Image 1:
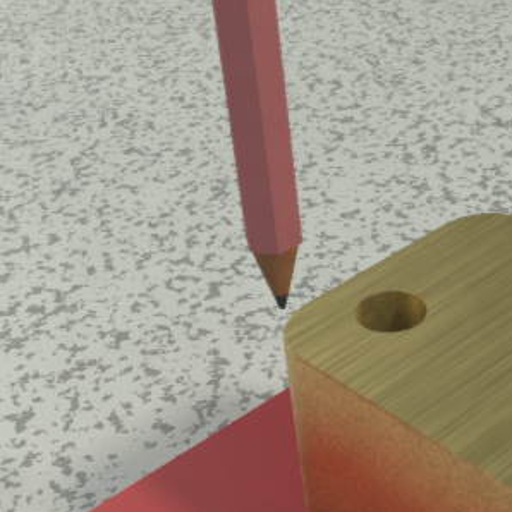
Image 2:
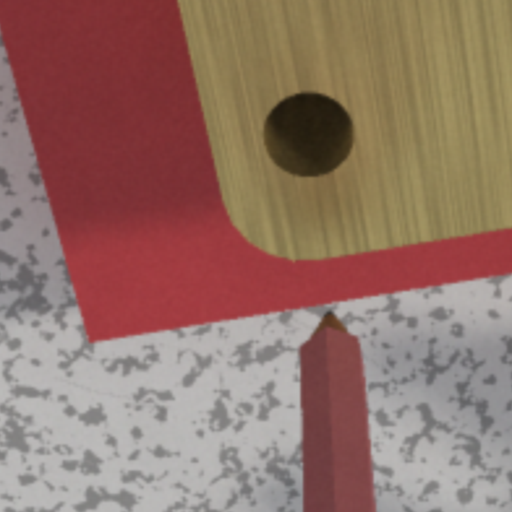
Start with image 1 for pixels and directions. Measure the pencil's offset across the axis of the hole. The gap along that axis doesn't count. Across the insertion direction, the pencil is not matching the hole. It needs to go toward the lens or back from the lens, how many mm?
Back from the lens, 11 mm.
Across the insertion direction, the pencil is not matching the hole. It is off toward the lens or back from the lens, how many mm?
Toward the lens, 11 mm.
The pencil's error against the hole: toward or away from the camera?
Toward
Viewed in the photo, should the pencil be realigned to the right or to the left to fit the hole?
Right
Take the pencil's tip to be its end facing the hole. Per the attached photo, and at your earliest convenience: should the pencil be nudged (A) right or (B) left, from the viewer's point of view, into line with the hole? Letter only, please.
A
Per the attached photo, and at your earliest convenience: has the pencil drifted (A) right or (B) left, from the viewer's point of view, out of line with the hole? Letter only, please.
B
